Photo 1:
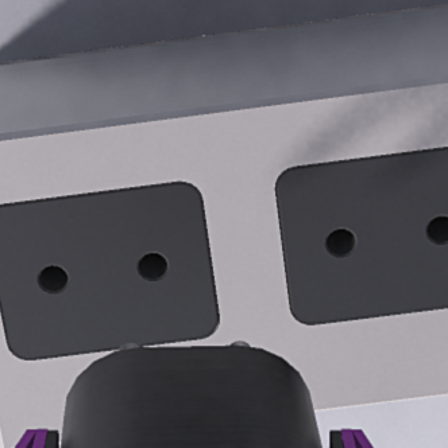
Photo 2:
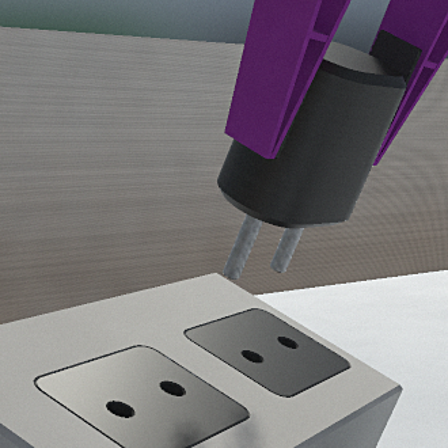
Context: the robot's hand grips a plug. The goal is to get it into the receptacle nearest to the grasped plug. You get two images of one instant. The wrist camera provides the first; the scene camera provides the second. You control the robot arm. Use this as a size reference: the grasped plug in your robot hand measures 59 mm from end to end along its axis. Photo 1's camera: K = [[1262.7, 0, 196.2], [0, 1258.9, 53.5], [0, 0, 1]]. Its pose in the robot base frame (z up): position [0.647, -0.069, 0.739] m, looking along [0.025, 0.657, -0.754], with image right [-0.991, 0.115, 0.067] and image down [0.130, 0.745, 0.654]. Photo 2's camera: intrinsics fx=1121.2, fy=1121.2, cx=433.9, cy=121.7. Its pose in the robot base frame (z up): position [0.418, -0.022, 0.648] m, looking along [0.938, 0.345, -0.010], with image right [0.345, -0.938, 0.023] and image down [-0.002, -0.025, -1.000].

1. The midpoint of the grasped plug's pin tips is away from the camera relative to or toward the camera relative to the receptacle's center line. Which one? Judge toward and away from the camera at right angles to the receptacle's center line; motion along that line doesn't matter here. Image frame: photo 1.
away
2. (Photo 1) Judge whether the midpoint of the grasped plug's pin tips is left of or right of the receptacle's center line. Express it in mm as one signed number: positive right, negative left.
16
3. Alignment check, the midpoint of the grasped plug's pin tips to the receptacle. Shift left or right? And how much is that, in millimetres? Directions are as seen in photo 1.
left, 16 mm
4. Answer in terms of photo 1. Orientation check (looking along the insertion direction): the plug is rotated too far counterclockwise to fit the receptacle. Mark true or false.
False
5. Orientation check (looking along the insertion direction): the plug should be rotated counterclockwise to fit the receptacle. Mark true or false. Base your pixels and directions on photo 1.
True
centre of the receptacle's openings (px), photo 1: [103, 272]
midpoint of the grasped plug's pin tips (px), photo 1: [184, 351]
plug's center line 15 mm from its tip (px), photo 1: [187, 398]
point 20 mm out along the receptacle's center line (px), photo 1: [96, 325]
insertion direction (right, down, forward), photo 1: [-0.01, -0.29, 0.96]
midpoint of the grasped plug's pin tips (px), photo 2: [254, 272]
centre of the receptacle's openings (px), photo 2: [270, 349]
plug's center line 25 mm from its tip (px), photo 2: [292, 182]
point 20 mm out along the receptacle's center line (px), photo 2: [300, 281]
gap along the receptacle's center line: 21 mm
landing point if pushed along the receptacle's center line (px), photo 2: [221, 347]
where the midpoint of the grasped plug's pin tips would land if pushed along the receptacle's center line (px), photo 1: [184, 294]
